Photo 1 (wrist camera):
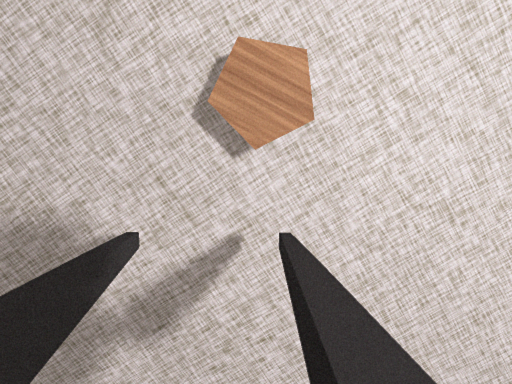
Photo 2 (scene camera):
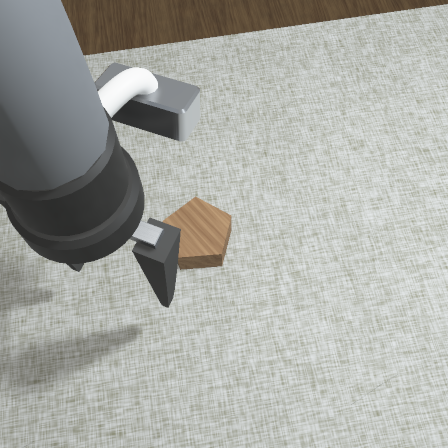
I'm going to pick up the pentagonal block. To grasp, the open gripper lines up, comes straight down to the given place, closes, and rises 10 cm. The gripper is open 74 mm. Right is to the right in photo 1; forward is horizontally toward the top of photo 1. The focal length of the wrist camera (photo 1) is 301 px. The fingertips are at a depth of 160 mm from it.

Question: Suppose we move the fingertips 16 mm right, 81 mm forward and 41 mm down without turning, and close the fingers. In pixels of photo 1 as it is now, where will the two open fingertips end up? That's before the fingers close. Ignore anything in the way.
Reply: (179, 90) and (299, 91)

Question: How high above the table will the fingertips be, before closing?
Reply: 12 mm

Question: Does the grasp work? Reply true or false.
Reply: false
